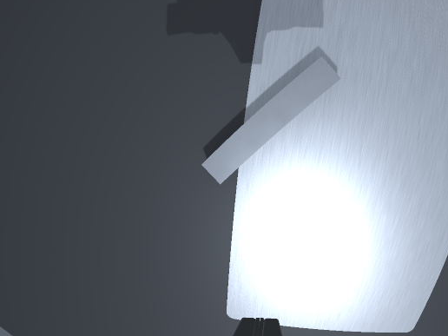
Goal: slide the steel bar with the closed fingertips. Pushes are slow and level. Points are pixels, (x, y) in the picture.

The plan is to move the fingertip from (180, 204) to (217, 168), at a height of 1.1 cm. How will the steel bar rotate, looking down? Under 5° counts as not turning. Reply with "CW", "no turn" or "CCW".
no turn
